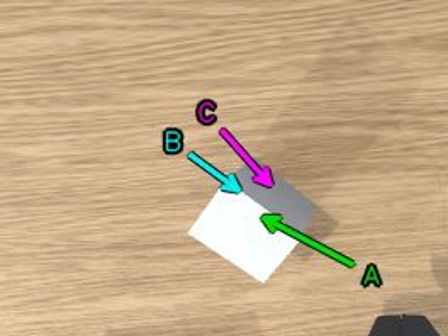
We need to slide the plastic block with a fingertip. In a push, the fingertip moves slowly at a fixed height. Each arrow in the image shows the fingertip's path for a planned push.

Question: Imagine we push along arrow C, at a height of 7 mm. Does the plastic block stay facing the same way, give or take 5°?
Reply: No
